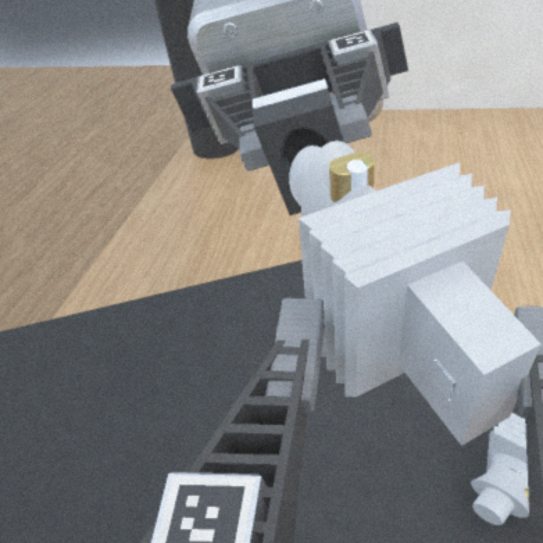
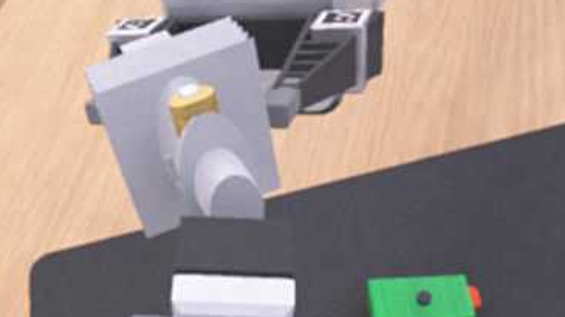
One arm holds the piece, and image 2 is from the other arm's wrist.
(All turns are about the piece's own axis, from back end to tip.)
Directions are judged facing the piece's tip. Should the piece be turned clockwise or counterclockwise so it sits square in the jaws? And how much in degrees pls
5° clockwise
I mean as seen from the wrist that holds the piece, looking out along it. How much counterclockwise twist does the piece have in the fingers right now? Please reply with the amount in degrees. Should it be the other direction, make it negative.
-5
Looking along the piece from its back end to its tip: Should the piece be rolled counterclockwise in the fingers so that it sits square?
Yes
